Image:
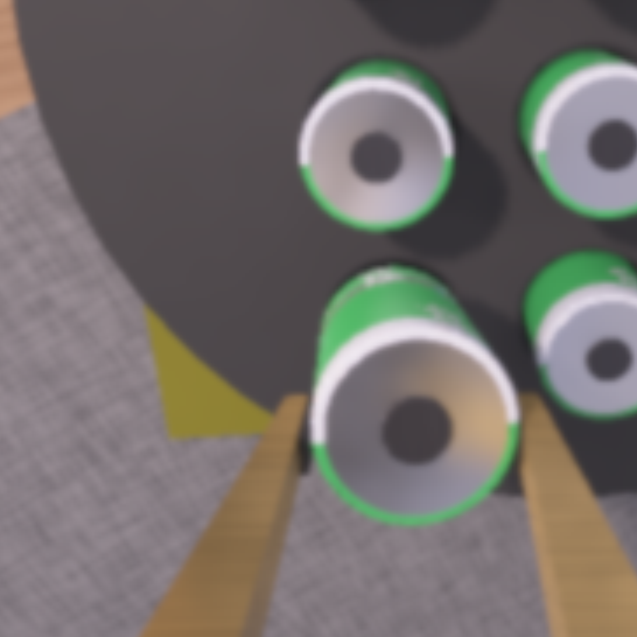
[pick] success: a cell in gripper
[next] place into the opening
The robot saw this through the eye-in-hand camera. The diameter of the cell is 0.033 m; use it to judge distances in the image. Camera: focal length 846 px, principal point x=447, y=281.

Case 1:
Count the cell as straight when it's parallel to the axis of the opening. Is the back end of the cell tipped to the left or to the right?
right

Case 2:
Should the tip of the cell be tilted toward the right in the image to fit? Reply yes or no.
yes

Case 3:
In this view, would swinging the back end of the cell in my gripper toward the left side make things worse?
No

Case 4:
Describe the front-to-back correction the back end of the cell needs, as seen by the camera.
Leaning away from the camera

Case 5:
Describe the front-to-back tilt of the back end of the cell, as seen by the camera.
Leaning toward the camera

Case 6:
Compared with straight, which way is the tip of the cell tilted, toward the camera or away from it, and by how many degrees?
Away from the camera, 11°

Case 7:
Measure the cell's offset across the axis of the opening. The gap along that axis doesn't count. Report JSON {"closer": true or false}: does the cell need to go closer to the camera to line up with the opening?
{"closer": false}

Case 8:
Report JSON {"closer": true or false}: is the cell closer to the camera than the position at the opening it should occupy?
{"closer": true}
